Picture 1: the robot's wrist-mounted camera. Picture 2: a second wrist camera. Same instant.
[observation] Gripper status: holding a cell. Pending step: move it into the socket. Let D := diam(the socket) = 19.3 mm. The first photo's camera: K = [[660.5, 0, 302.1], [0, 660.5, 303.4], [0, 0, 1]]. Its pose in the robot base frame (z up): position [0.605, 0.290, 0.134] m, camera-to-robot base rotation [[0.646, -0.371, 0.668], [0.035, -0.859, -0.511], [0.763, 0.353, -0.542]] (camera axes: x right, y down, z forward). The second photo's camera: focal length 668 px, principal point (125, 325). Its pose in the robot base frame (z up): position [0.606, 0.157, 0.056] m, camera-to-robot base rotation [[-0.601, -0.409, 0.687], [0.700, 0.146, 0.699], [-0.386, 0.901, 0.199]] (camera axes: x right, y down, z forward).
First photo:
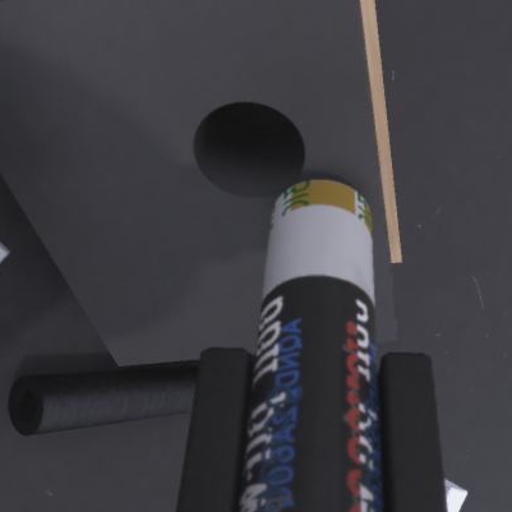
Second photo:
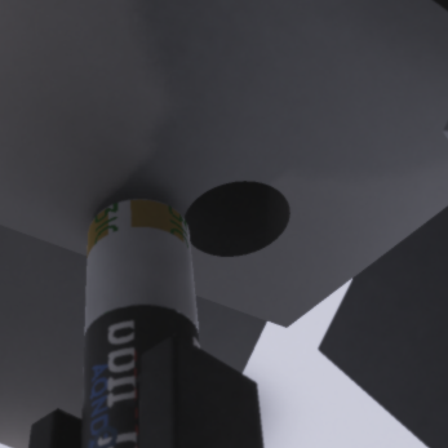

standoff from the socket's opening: 1.7 mm
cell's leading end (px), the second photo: (138, 235)
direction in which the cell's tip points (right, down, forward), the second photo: [-0.01, -0.80, 0.60]

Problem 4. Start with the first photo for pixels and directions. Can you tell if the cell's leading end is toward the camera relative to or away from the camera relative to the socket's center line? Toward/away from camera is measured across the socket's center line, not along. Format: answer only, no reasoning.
away

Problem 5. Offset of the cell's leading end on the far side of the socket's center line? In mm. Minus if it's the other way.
11.5
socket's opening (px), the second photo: (236, 221)
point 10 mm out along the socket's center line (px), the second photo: (243, 263)
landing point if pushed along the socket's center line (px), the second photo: (137, 228)
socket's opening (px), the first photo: (249, 152)
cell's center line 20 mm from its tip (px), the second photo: (141, 323)
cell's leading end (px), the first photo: (320, 218)

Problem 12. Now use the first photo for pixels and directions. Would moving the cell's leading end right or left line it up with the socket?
left

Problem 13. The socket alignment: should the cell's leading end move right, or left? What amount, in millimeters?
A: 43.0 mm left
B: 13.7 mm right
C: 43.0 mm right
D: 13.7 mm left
D
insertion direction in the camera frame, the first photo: [0.04, -0.72, 0.69]
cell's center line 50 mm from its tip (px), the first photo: (312, 464)
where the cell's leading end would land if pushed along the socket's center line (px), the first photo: (321, 212)

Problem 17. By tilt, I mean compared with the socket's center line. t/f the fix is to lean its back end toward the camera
true

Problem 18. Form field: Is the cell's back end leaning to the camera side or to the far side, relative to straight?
The back end leans 2° to the far side.
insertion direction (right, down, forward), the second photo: [-0.03, -0.81, 0.58]

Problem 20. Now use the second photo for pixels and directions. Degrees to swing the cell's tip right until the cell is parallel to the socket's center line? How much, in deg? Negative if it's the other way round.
-1
